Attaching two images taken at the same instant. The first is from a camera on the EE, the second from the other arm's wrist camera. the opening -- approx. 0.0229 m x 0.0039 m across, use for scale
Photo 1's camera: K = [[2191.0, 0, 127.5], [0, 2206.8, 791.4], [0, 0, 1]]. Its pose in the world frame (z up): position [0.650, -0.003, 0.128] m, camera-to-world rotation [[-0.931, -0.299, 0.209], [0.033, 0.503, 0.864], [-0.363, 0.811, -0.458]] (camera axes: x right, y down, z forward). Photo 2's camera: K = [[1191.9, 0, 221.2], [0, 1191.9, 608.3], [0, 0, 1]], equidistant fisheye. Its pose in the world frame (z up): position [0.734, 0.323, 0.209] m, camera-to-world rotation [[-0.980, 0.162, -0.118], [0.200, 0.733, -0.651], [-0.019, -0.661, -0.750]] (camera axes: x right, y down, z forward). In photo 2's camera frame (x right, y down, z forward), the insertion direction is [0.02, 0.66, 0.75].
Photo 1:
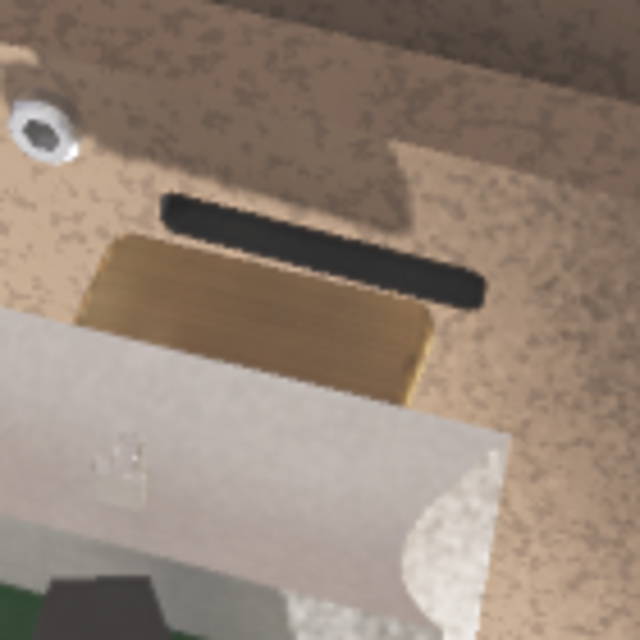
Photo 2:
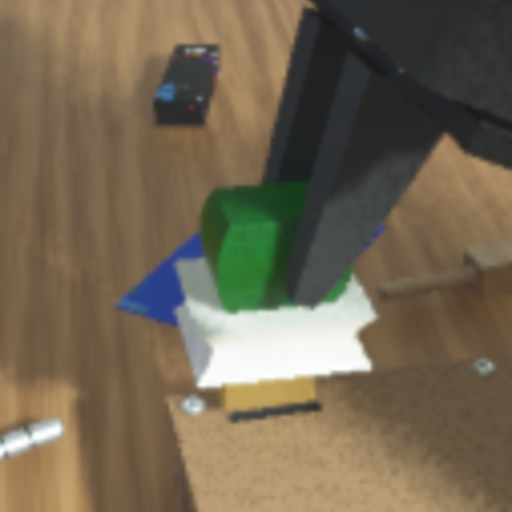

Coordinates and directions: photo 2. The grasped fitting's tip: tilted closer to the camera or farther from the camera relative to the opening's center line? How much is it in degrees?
farther, 1°

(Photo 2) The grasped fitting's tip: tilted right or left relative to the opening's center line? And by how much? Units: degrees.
left, 2°

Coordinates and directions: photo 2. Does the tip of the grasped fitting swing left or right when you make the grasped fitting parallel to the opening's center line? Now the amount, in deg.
right, 2°

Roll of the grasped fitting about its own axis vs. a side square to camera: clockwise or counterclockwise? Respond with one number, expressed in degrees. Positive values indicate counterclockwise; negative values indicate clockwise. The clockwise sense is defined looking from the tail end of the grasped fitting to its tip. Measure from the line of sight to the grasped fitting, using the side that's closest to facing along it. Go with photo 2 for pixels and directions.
15

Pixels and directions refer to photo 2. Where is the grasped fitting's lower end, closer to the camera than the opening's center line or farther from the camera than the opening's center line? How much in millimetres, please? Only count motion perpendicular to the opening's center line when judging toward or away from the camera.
closer, 0.6 mm

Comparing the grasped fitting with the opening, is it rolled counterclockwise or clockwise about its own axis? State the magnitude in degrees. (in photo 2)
0°

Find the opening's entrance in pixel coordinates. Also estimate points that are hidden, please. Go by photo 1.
x=320, y=251

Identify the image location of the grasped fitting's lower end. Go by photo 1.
x=272, y=284

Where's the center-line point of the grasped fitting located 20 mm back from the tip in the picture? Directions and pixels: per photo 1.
x=174, y=520

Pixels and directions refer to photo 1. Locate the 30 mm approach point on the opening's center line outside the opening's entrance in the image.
x=159, y=600

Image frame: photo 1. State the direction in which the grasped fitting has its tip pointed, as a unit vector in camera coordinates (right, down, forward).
[0.34, -0.83, 0.45]

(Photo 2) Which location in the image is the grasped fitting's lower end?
x=267, y=401

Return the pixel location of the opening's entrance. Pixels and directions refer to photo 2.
x=275, y=411

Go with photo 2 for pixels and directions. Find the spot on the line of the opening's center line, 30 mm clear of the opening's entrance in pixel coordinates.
x=276, y=308

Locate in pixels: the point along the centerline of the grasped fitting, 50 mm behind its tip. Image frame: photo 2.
x=276, y=221

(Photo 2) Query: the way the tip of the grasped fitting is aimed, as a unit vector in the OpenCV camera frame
[-0.01, 0.65, 0.76]

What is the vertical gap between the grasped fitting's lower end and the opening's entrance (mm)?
3.7 mm

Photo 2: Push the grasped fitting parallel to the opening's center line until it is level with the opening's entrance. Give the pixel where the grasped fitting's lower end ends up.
x=267, y=413

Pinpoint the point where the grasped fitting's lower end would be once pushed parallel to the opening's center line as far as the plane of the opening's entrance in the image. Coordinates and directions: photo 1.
x=291, y=245
